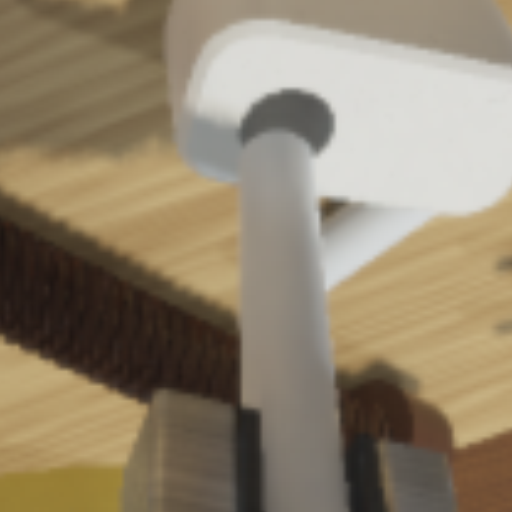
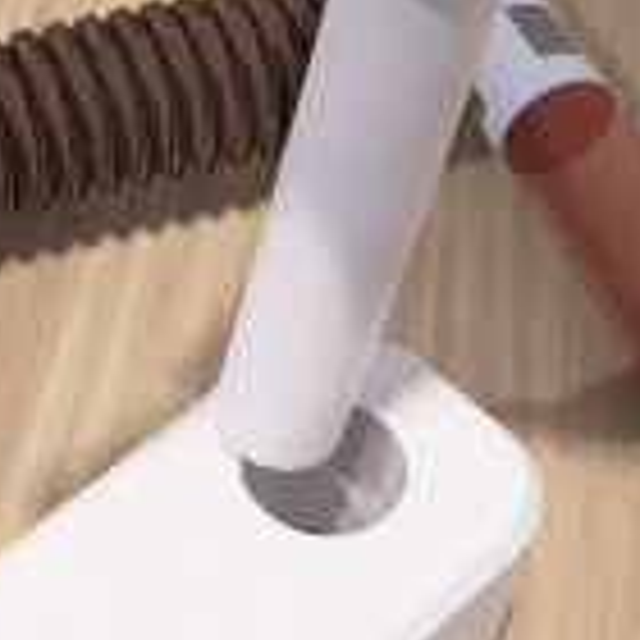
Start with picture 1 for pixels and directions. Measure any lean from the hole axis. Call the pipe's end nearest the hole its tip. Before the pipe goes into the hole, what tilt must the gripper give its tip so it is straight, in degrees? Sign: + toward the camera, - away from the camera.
+6°

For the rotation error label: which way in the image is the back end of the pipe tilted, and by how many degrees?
Left, 5°

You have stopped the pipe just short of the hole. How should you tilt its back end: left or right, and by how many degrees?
Right, 5°

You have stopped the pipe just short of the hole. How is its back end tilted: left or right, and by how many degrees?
Left, 5°

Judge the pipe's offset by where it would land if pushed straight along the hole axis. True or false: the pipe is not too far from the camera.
False

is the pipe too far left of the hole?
yes
